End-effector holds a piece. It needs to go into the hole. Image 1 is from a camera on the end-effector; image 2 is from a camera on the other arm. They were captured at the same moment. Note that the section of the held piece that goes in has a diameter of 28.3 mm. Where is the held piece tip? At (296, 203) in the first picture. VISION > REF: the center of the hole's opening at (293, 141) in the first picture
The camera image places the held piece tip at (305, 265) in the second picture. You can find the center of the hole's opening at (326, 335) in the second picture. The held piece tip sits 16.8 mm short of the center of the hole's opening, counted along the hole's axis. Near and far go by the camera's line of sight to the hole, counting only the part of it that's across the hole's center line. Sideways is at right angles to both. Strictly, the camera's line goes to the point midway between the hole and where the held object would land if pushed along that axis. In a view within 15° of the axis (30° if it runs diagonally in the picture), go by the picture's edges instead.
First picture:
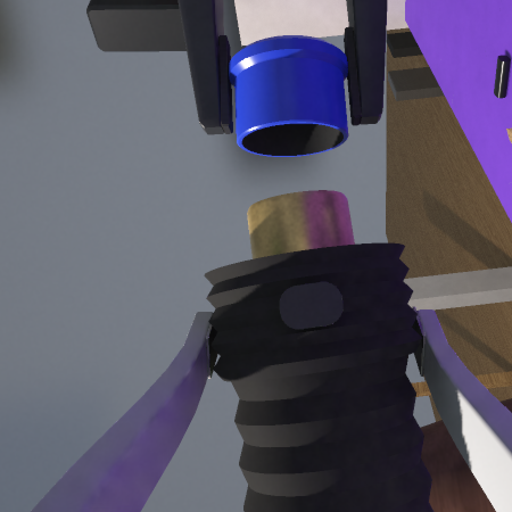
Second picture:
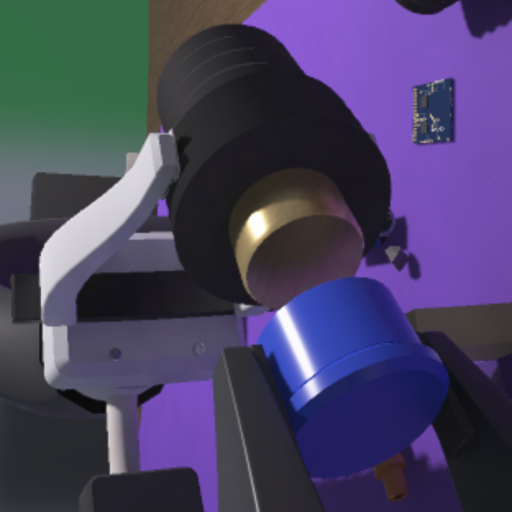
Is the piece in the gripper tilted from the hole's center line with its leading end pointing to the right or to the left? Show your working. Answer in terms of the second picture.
Leading end at (305, 265)
50 mm back along its center line: (254, 147)
If it were straight, that would be at (241, 147)
The difference has a component of 11.5 px to the right
At about 3.64 px/mm, that's 11.5 / 3.64 = 3.2 mm
Its rear end leans asin(3.2 / 50) = 4° that way, so its leading end points to the left
=> left
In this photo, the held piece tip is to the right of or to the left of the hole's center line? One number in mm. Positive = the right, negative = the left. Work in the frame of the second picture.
2.6
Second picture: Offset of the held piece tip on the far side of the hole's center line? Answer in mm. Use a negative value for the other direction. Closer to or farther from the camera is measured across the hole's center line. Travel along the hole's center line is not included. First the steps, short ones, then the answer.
The second picture: leading end at (305, 265), hole at (326, 335)
The first picture: leading end at (296, 203), hole at (293, 141)
Let g be the gap along the axis, d the offset away from the second picture's camera, and s the offset to the right in the second picture
s ≈ 2.6 mm
In the second picture it looks 15.5 mm out along the axis: 0.8 g - 0.61 d + 0.01 s = 15.5
In the first picture it looks 0.0 mm across the axis (right is positive): 0.59 d + 0.8 s = 0.0
Solving: g = 16.7 mm, d = -3.5 mm
=> -3.5
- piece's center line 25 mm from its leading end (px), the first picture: (309, 293)
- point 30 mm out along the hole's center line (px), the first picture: (299, 248)
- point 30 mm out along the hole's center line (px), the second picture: (281, 244)
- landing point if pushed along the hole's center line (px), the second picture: (333, 319)
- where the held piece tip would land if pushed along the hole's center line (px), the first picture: (293, 145)
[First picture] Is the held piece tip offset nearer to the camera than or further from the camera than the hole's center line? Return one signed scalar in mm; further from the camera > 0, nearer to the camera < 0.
4.4
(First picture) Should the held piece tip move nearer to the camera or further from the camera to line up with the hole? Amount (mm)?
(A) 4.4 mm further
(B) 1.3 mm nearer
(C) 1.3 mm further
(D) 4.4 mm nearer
D
